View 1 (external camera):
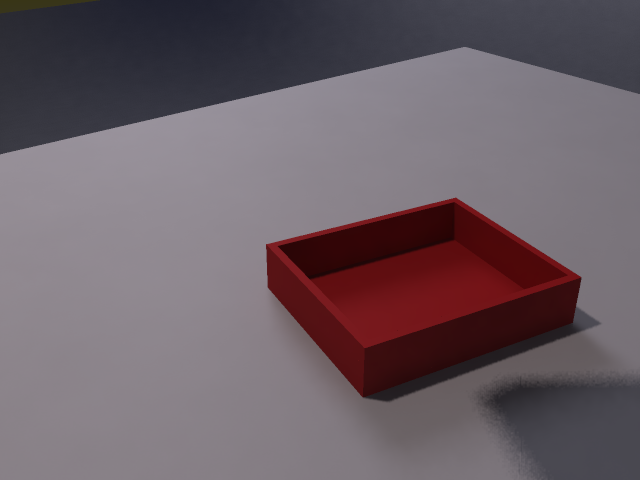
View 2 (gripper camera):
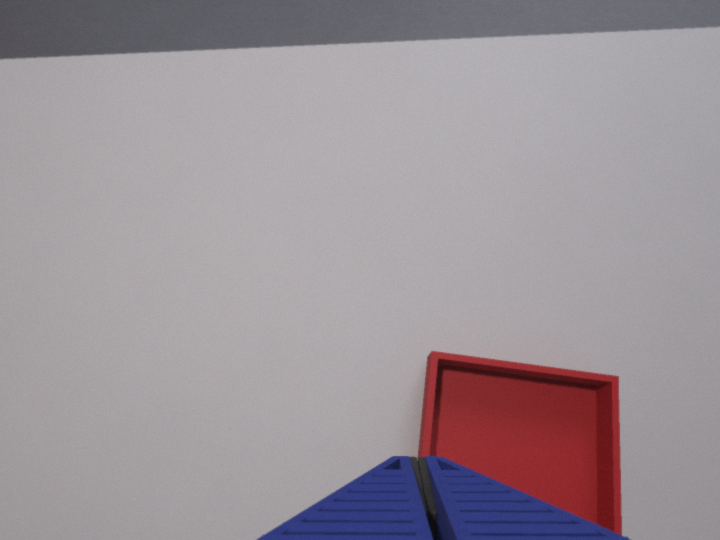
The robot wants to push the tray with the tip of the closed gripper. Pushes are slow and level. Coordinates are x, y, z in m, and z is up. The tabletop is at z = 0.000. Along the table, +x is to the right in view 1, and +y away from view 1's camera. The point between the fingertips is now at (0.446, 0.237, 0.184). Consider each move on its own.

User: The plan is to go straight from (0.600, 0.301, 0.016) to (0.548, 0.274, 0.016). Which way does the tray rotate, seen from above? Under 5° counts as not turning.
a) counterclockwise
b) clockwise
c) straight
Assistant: b

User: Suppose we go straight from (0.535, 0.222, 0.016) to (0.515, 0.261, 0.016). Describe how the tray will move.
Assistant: It slides along with almost no turn.

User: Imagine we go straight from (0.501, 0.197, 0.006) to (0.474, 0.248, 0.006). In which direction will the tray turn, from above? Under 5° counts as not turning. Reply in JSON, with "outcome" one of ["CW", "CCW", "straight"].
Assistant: {"outcome": "CW"}

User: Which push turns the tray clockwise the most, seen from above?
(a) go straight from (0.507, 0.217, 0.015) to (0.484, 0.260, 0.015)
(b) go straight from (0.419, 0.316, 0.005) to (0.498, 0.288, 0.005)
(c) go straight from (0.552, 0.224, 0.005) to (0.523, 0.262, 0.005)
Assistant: (a)

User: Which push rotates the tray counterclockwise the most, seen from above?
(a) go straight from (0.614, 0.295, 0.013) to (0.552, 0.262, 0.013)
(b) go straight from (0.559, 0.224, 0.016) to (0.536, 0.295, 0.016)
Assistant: (b)
